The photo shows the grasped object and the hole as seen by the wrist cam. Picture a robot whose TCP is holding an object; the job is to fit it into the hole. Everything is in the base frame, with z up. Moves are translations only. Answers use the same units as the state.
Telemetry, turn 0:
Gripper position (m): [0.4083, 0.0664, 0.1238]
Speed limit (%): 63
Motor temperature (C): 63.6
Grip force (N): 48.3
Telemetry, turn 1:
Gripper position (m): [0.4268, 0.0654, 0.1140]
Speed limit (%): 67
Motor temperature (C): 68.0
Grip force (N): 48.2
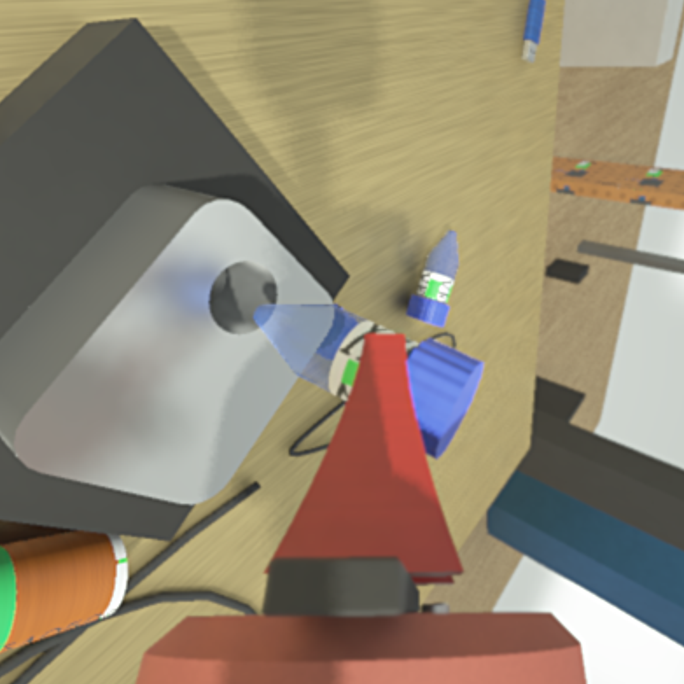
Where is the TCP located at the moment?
[0.4268, 0.0654, 0.1140]

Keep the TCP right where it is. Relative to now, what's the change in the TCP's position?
[0.0000, 0.0000, 0.0000]

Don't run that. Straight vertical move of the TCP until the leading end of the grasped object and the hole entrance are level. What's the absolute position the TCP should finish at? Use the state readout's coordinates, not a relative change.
[0.4268, 0.0654, 0.1042]
